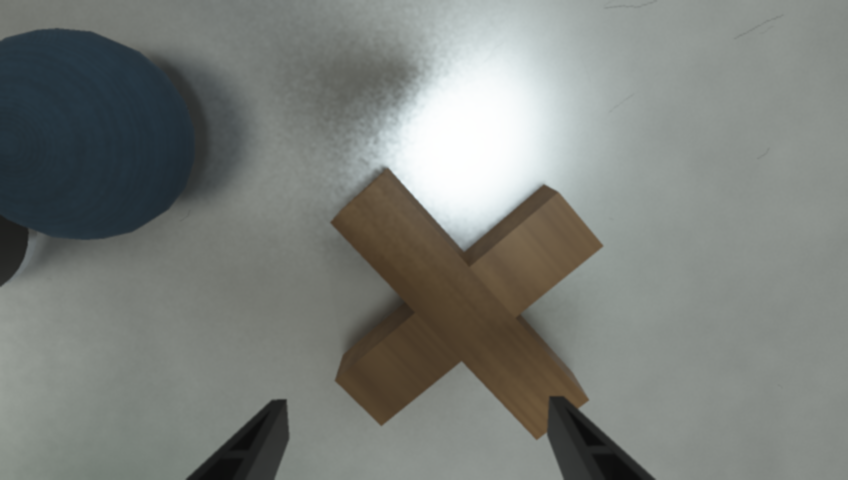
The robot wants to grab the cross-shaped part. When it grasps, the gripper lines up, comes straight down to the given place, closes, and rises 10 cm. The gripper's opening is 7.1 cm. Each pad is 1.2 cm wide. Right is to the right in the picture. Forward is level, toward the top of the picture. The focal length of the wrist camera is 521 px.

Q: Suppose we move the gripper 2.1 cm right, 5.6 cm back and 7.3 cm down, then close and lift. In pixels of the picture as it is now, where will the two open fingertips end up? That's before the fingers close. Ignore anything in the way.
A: [384, 438] and [547, 436]

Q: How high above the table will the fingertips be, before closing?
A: 1.6 cm

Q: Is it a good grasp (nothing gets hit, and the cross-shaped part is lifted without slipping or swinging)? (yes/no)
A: no
